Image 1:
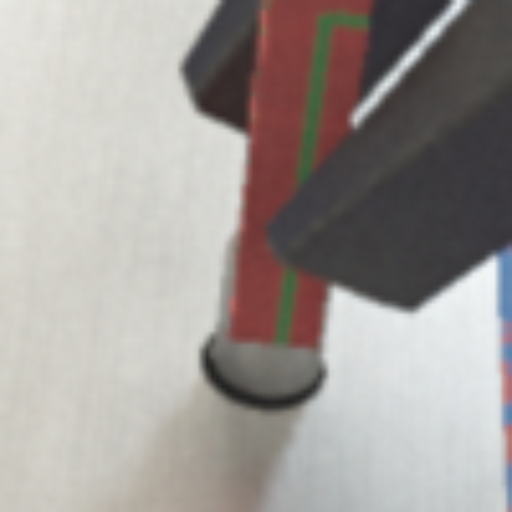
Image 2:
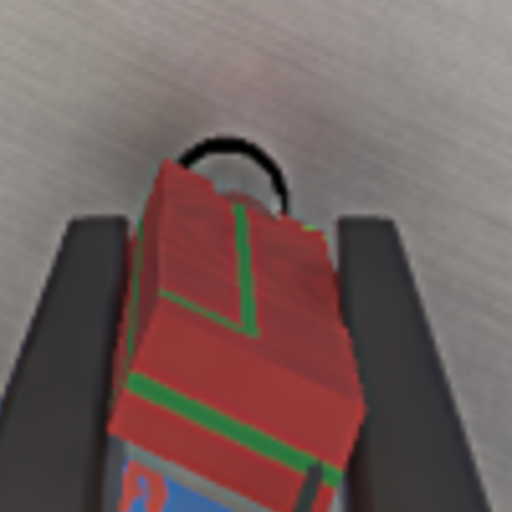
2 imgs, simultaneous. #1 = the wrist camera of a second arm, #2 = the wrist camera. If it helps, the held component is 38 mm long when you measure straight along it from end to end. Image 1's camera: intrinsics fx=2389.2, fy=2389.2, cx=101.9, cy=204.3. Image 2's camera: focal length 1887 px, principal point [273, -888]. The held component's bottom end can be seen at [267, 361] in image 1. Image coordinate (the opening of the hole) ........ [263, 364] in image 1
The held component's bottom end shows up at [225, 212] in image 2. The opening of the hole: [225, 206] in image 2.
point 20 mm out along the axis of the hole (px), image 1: [301, 159]
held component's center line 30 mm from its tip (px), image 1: [311, 29]
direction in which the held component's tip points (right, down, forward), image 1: [-0.05, 0.77, 0.63]
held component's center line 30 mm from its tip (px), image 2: [233, 362]
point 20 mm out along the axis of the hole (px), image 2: [218, 305]
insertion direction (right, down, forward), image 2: [0.00, 0.25, 0.97]
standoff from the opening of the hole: 0.3 mm
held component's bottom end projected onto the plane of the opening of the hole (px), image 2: [225, 210]
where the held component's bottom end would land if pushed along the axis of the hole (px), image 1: [266, 364]

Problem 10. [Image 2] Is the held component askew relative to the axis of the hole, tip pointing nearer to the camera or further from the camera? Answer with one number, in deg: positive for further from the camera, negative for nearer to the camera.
1

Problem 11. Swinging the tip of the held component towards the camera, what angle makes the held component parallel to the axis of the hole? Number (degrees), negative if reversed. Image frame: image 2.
1

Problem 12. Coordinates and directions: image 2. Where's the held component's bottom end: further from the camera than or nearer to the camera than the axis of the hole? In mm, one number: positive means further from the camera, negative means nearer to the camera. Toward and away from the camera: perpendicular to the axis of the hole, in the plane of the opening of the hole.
0.3

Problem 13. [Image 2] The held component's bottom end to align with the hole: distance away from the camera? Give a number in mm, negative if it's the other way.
-0.3

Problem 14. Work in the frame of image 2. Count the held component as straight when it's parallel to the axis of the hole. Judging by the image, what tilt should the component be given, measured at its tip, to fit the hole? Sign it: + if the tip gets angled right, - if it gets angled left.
2°

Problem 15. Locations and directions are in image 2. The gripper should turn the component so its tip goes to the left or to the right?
So the tip goes to the right.
